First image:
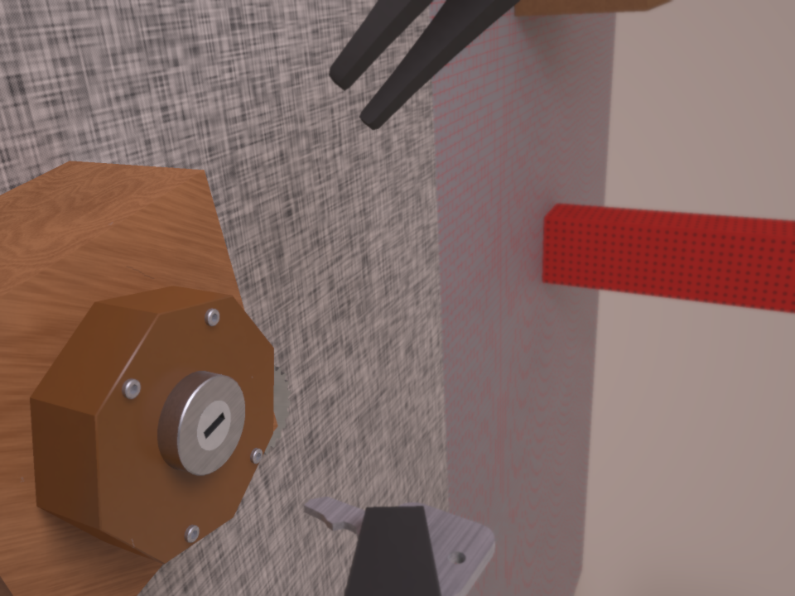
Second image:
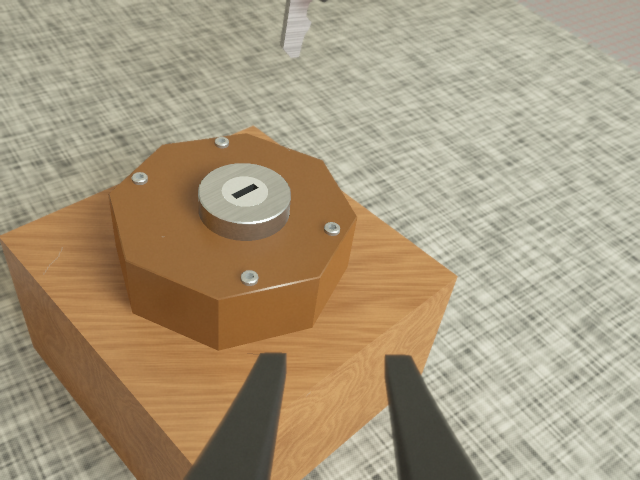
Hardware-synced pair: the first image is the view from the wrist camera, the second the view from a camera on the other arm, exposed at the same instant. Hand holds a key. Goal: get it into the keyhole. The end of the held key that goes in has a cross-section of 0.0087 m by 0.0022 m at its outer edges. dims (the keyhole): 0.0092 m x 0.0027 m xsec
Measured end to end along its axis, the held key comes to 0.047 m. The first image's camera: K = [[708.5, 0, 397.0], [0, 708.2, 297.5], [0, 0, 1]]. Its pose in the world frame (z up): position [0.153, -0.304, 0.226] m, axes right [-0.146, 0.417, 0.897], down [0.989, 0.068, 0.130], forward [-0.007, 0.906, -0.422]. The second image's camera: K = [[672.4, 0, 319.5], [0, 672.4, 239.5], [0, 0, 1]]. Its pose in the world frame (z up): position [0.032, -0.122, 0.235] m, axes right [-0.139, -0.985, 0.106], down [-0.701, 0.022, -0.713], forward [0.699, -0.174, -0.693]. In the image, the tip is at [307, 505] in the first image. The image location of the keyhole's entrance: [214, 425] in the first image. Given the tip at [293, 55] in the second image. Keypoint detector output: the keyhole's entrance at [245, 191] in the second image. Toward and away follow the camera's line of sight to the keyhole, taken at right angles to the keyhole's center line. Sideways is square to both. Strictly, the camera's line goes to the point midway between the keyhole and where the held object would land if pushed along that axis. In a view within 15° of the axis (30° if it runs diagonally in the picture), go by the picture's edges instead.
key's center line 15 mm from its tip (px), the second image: [301, 5]
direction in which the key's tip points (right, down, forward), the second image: [-0.17, 0.74, 0.65]

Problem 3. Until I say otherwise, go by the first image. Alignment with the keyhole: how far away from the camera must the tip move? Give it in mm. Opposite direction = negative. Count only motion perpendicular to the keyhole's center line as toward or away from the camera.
10

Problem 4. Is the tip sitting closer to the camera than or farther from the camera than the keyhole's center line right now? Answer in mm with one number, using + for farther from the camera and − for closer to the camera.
-10

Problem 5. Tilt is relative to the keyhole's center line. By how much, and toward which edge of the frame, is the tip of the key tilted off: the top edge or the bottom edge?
3° toward the top edge
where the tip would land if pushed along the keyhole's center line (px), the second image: [283, 170]

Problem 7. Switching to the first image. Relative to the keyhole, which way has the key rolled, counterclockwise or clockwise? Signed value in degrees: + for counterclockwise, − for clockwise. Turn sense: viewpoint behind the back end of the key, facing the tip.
-13

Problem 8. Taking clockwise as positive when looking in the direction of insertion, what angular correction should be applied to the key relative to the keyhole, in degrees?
-13°
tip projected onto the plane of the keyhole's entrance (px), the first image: [177, 466]
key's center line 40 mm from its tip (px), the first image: [450, 561]

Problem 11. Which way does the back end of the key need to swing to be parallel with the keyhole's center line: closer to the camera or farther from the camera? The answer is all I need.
farther
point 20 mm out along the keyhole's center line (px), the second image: [246, 139]

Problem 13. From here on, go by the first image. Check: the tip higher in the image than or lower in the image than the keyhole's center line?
lower
